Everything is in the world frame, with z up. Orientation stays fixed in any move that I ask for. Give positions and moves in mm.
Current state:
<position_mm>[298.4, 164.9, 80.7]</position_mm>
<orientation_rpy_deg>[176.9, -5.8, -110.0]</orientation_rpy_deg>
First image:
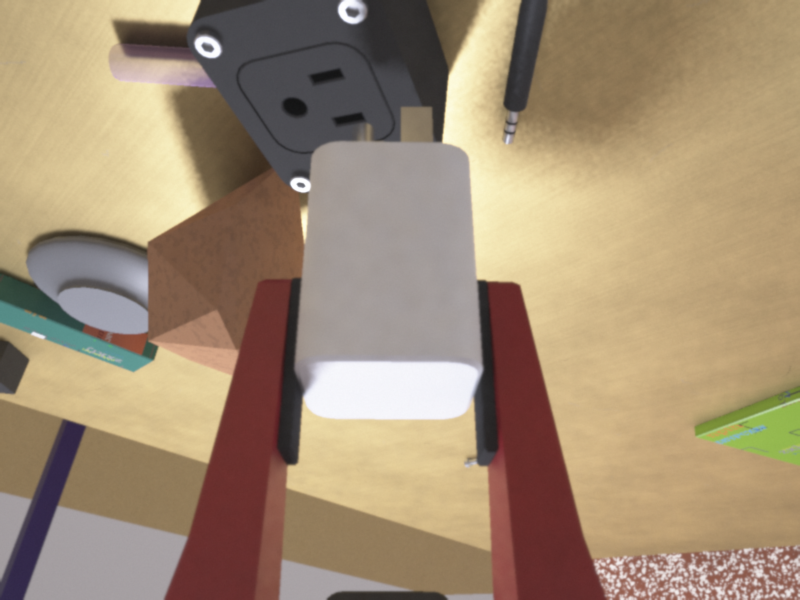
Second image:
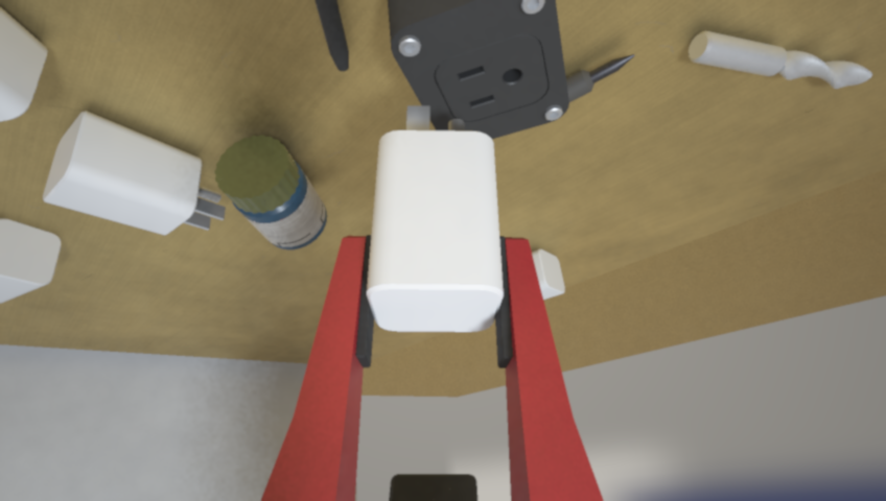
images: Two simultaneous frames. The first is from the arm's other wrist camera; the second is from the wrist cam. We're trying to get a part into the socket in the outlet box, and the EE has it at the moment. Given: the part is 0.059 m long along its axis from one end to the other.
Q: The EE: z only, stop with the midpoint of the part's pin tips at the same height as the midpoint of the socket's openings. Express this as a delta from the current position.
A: [0.0, 0.0, -10.2]

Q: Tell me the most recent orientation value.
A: [176.9, -5.8, -110.0]
